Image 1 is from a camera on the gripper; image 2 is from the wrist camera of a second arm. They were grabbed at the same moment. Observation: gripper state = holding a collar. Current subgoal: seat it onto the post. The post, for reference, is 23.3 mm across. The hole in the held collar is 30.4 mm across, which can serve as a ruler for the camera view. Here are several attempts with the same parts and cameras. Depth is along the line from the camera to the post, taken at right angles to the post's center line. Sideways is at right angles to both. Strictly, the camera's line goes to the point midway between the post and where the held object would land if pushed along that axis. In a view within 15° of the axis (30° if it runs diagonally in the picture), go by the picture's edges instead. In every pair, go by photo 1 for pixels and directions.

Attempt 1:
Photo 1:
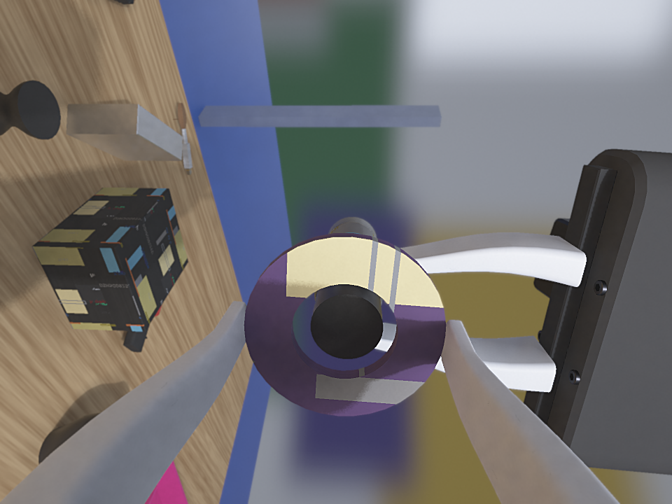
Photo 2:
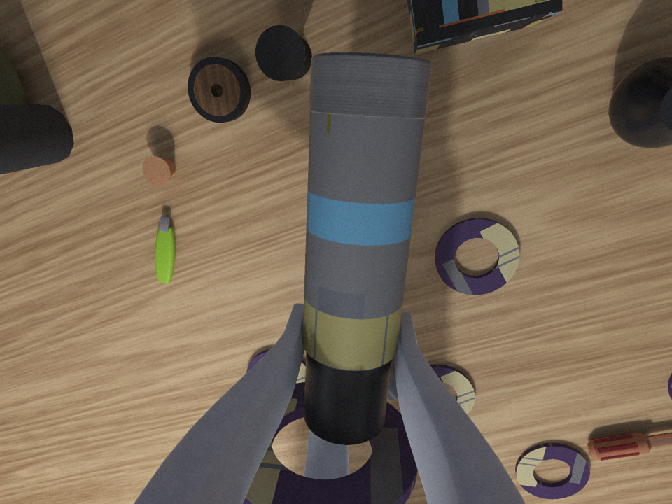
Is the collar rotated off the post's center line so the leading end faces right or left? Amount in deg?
1° left
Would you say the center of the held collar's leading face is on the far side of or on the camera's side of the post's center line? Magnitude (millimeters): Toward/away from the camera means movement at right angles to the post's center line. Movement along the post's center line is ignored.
6 mm to the camera's side
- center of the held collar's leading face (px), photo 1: [344, 326]
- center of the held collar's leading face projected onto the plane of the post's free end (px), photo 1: [345, 310]

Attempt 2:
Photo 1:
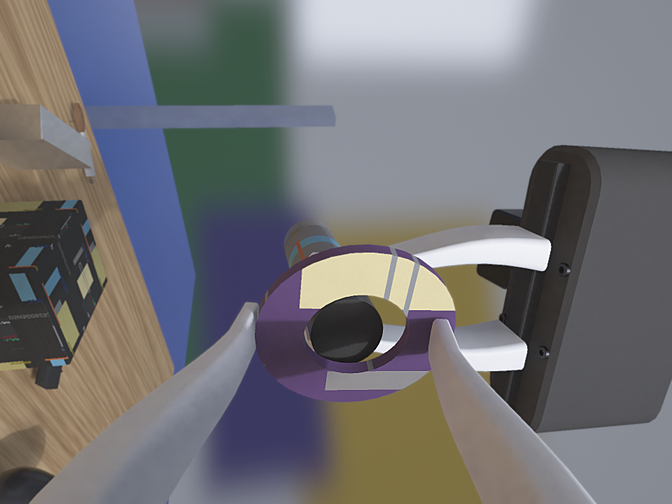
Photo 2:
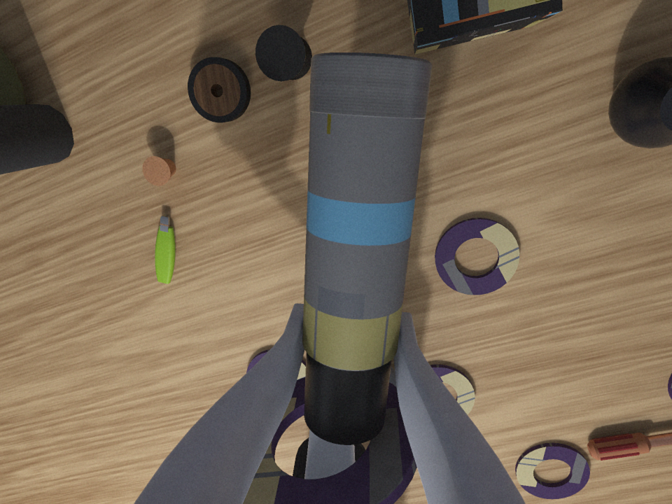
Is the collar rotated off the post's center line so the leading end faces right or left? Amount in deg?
10° right
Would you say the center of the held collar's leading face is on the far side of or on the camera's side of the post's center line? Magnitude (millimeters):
6 mm to the camera's side
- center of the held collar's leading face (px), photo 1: [354, 326]
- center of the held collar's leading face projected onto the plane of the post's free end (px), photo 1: [349, 315]

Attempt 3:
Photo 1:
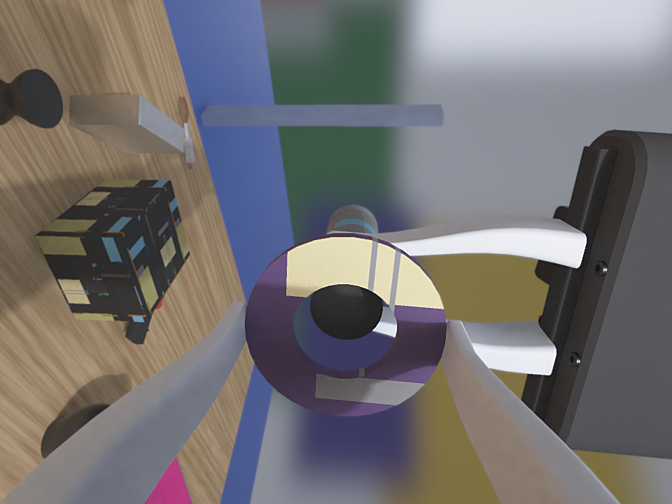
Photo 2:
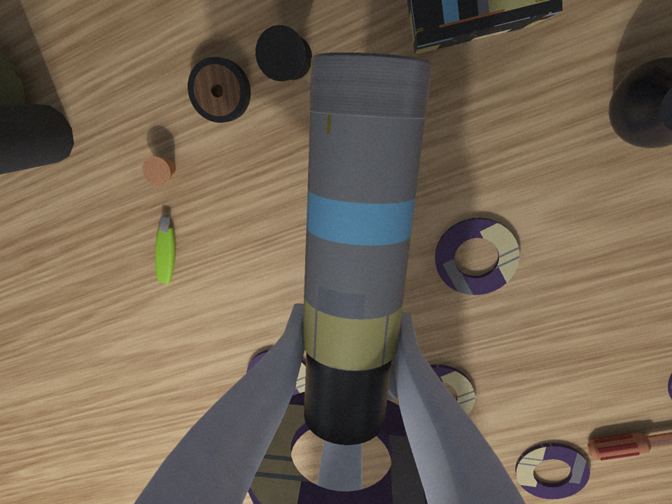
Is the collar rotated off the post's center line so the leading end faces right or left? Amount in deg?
0°
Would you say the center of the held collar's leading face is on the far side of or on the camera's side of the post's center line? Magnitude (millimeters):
0 mm
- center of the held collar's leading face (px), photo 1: [344, 326]
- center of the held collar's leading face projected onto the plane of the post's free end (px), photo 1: [346, 307]

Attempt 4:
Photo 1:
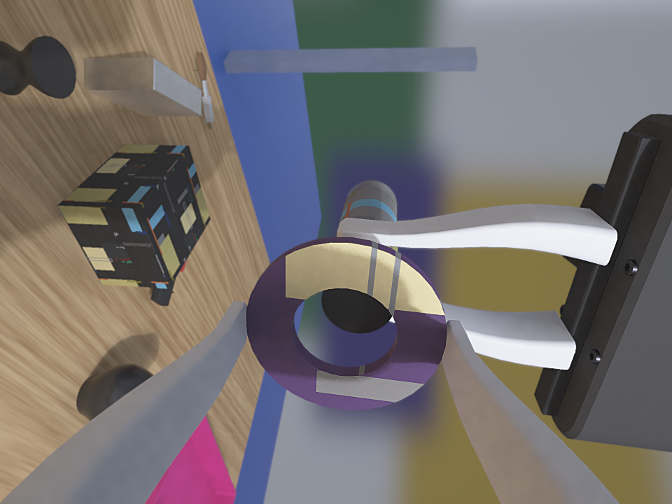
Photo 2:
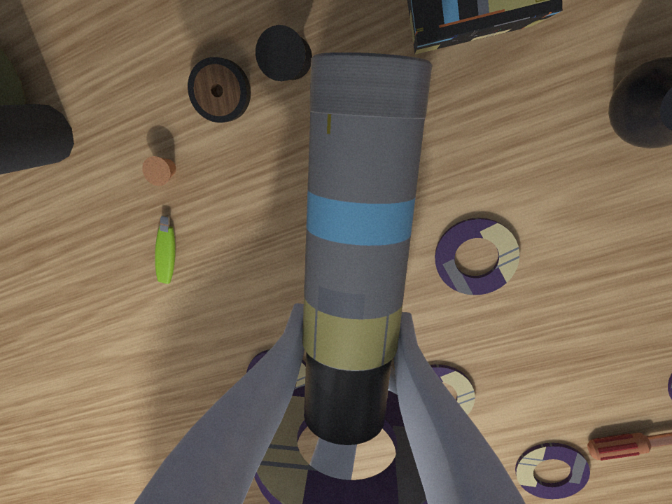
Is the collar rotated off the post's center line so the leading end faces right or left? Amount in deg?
0°
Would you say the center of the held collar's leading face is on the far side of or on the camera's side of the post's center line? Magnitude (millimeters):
2 mm to the far side
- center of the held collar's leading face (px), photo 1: [345, 326]
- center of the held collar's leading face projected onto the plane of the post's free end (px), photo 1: [348, 305]
